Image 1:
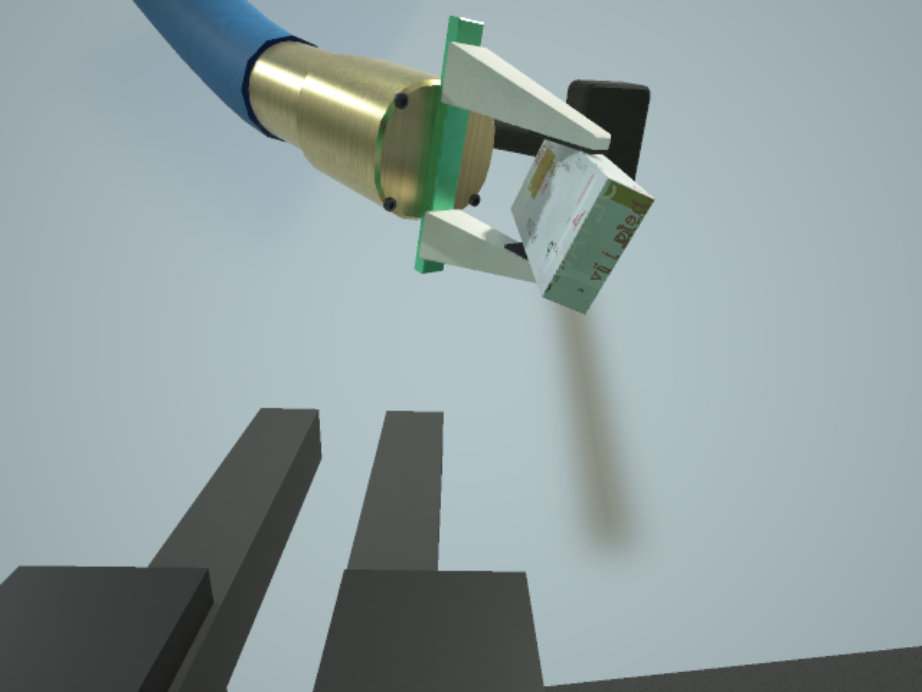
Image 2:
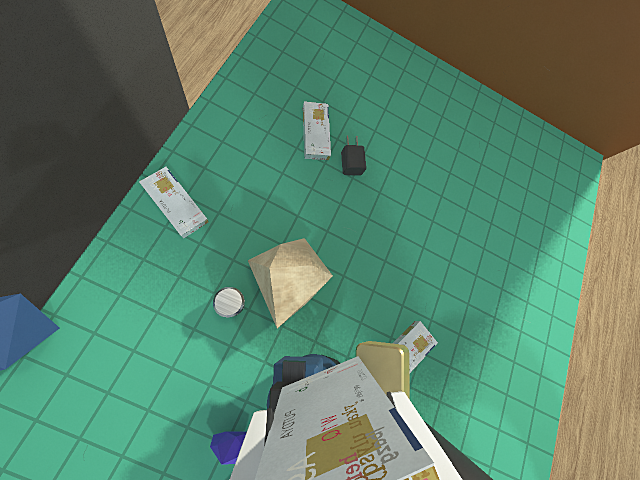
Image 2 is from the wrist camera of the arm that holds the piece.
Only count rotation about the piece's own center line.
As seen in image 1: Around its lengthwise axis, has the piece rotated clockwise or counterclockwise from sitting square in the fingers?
Clockwise
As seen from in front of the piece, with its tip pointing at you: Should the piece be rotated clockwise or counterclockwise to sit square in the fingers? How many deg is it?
14° counterclockwise
